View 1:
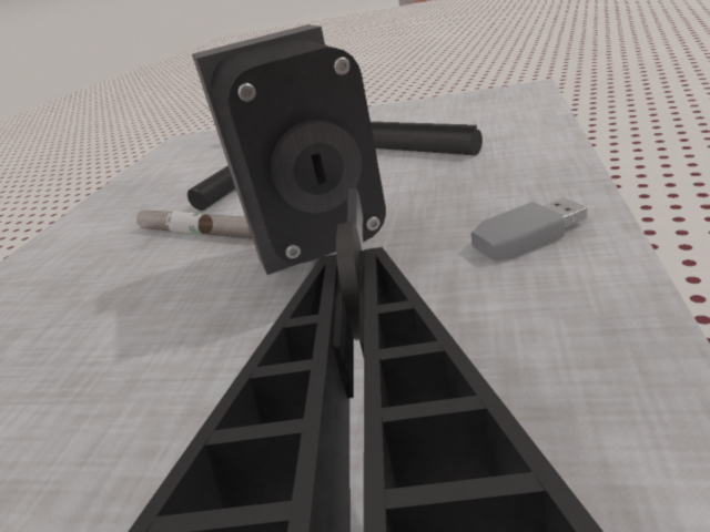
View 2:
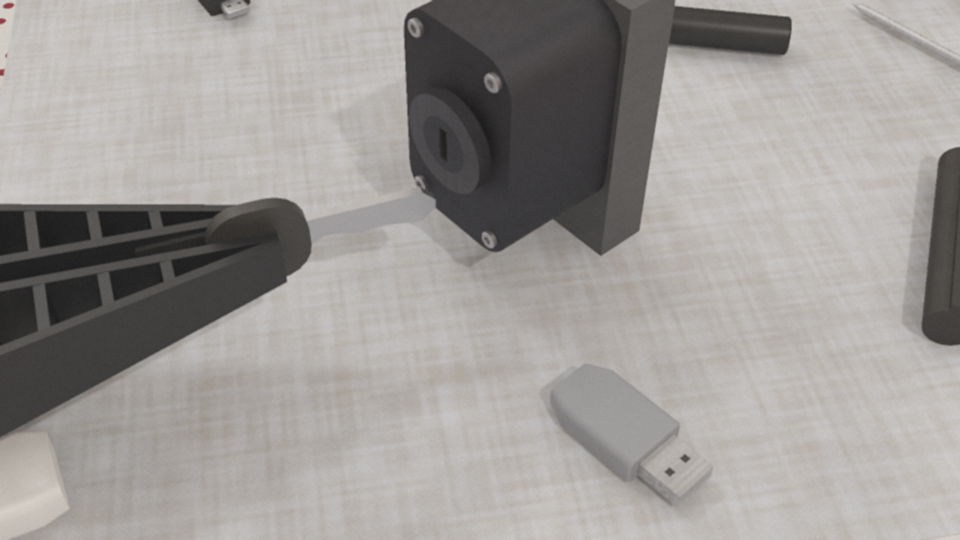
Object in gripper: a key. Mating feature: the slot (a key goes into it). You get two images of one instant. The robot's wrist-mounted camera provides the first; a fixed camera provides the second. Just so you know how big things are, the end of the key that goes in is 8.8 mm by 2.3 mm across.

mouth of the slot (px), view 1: (319, 169)
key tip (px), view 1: (355, 198)
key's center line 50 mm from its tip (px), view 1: (355, 303)
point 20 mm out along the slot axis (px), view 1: (342, 190)
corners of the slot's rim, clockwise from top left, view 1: (310, 155), (319, 152), (327, 183), (318, 185)
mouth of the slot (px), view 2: (443, 144)
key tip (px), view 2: (434, 200)
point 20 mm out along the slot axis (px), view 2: (375, 181)
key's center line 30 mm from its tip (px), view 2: (309, 230)
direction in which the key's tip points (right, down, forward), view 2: [0.94, -0.25, 0.23]
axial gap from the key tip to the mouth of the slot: 8.2 mm
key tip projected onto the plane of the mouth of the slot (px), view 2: (460, 185)
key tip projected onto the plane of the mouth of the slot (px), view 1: (345, 190)
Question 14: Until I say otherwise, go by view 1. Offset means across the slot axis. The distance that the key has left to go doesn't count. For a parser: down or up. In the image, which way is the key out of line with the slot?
down
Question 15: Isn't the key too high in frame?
No
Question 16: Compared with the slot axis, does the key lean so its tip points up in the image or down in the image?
up
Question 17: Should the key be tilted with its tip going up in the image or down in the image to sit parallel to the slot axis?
down
